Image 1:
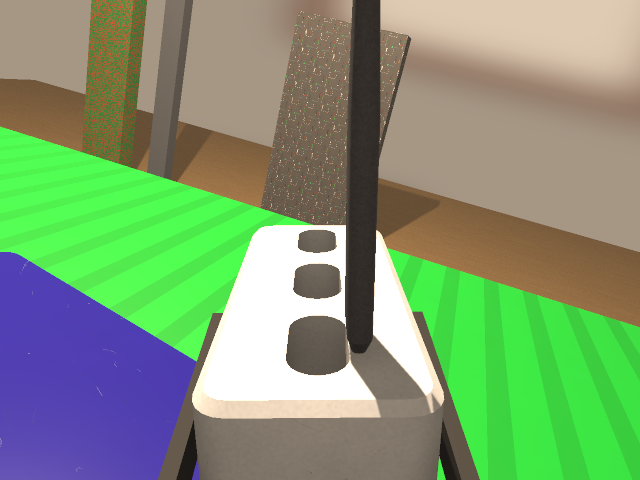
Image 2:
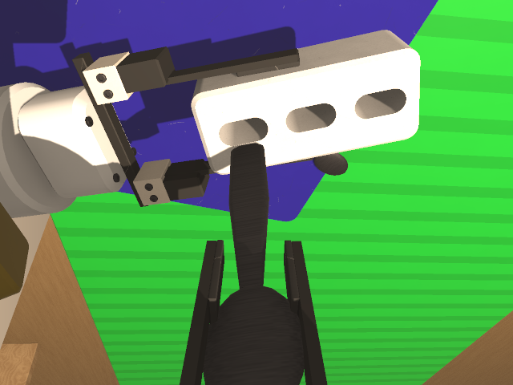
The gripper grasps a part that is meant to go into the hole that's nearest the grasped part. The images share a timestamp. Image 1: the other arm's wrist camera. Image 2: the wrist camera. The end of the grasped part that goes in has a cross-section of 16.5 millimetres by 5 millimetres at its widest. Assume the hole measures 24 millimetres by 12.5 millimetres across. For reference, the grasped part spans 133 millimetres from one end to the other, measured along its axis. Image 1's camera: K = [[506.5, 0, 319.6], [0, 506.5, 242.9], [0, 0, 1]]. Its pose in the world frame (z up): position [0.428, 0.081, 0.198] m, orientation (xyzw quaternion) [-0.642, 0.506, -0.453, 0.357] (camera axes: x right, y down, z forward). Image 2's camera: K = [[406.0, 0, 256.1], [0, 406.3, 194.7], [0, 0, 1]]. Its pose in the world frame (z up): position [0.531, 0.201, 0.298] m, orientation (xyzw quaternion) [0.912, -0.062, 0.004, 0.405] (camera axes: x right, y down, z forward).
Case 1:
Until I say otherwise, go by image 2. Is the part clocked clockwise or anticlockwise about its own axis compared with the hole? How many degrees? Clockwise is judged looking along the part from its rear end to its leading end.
Clockwise, 1°
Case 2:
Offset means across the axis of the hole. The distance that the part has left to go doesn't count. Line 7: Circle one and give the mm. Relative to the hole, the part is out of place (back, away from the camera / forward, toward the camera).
Back, away from the camera, 8 mm
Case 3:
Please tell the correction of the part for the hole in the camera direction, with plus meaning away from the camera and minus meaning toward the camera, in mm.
-8 mm
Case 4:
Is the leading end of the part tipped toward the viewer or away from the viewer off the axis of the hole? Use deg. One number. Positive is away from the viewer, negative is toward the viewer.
0
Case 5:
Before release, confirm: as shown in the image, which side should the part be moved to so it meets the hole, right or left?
Left
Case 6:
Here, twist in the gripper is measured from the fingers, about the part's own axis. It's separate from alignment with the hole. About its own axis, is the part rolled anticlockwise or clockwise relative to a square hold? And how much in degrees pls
Anticlockwise, 11°
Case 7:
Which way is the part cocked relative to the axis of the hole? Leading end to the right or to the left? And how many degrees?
0°
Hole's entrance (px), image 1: (317, 342)
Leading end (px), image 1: (357, 341)
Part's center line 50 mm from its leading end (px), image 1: (363, 88)
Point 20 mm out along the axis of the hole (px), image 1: (317, 251)
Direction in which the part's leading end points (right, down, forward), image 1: [0.00, 0.95, 0.33]
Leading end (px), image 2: (247, 146)
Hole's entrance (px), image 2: (243, 132)
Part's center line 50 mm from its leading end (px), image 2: (249, 207)
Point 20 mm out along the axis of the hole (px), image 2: (243, 152)
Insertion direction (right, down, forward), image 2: [-0.03, -0.57, 0.82]
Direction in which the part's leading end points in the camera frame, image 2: [-0.03, -0.57, 0.82]
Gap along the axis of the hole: 0 mm
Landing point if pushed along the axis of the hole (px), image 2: (247, 146)
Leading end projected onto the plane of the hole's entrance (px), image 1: (357, 341)
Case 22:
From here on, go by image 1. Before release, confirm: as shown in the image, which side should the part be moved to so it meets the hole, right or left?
Left
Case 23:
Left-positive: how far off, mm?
-8 mm
